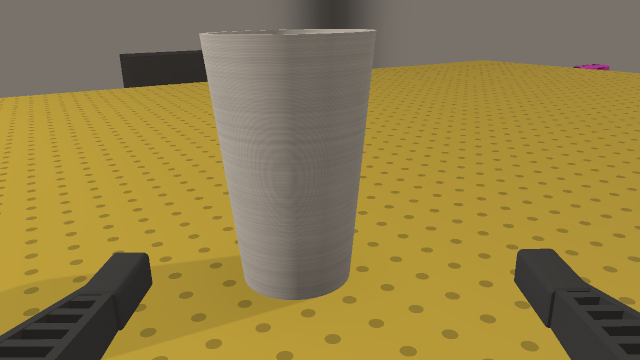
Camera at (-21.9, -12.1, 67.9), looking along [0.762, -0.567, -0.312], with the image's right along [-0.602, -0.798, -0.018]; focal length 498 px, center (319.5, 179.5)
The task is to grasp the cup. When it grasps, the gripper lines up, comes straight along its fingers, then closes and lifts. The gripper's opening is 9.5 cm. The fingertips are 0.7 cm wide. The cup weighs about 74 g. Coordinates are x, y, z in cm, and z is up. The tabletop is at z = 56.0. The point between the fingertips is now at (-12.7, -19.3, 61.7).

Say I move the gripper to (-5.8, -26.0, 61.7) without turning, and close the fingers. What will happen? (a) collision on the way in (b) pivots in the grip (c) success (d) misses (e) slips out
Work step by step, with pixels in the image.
Open fingertips: (248, 165) and (462, 162)
Their height above the table: 5.7 cm
Way in: a finger hits the cup at (240, 169).
Answer: a

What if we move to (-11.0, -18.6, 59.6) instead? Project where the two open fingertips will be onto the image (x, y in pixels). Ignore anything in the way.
(118, 317) and (441, 315)

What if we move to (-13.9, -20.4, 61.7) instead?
(211, 272) and (582, 269)

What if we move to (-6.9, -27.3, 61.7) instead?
(285, 165) and (500, 162)

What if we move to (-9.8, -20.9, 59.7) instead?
(177, 273) and (459, 271)

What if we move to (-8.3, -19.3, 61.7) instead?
(105, 219) and (393, 216)

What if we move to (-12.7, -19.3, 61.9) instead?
(150, 263) and (515, 260)

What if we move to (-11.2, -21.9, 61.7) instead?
(216, 226) and (518, 222)

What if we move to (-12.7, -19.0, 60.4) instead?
(148, 313) and (504, 311)
